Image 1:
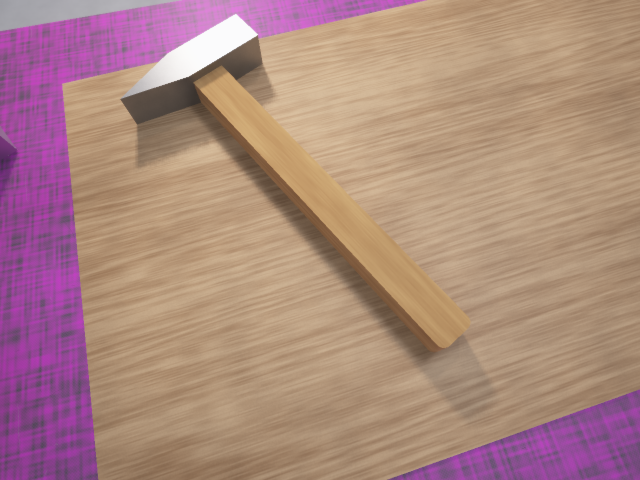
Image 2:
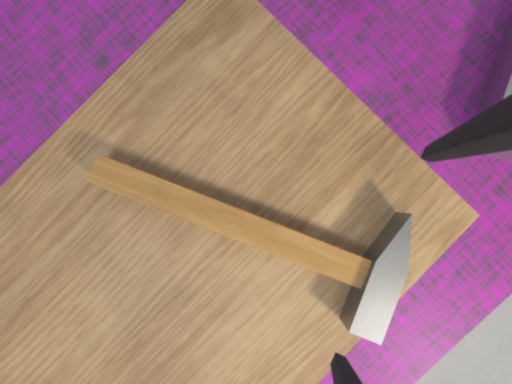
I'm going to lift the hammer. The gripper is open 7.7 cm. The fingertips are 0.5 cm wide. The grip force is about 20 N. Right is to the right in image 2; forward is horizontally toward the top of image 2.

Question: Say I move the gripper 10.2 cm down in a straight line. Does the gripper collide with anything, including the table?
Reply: No
